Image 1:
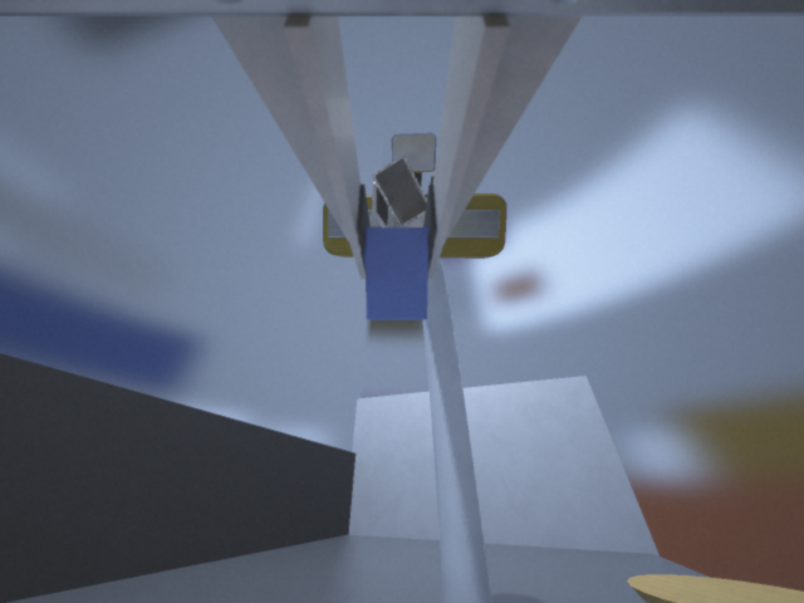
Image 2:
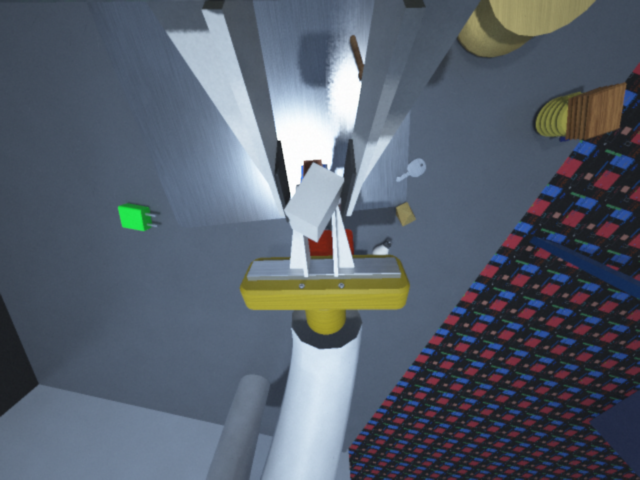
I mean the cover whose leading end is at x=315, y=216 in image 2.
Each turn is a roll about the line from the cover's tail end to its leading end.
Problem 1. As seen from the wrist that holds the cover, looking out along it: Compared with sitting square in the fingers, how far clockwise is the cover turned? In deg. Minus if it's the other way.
29
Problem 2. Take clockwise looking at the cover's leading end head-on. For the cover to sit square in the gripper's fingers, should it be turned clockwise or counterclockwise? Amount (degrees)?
29 deg clockwise
